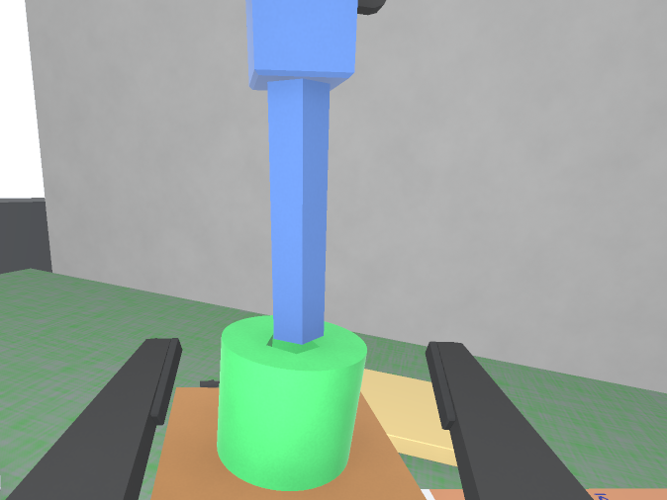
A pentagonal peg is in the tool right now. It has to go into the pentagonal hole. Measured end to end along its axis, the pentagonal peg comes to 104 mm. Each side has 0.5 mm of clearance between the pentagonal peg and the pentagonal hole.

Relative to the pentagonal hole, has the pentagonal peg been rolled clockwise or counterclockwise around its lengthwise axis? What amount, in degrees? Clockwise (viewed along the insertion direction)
0°
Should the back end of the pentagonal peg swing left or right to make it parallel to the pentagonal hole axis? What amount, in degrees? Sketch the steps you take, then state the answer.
Tip at [297, 334]
50 mm back along its center line: [297, 173]
If it were straight, that would be at [315, 174]
The difference has a component of 17.7 px left
At about 3.46 px/mm, that's 17.7 / 3.46 = 5.1 mm
Its back end leans asin(5.1 / 50) = 6° that way, so its tip points right
Final answer: right, 6°
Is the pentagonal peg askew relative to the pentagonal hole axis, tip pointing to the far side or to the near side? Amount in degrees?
far side, 2°
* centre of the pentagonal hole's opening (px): [292, 342]
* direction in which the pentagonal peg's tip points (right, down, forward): [0.00, 0.93, 0.38]
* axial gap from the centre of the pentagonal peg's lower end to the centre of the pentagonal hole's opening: 2.6 mm
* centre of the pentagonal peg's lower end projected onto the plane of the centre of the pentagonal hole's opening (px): [296, 341]
